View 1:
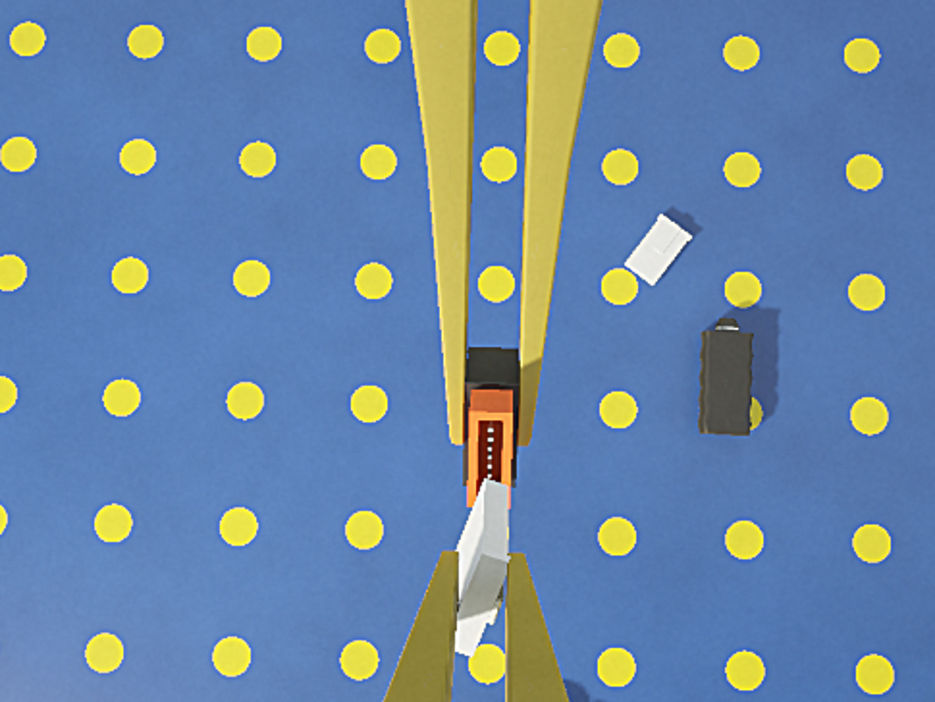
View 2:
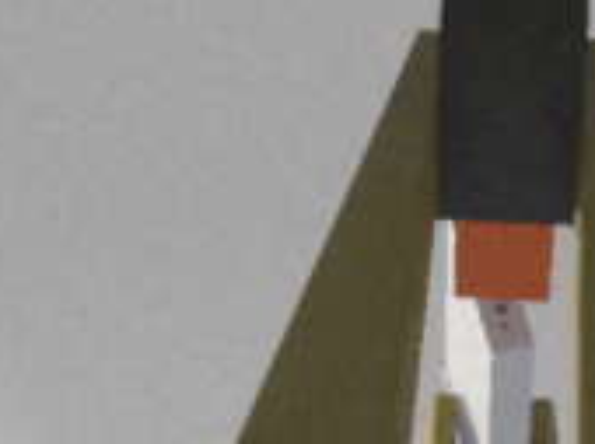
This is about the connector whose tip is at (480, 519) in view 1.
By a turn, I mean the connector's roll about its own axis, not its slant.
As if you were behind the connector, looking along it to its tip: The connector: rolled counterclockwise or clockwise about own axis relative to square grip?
clockwise
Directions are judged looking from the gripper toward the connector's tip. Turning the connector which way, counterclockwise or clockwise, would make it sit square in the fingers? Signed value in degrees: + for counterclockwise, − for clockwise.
18
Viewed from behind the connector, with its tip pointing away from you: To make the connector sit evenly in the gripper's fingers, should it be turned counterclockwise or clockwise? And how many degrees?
18° counterclockwise
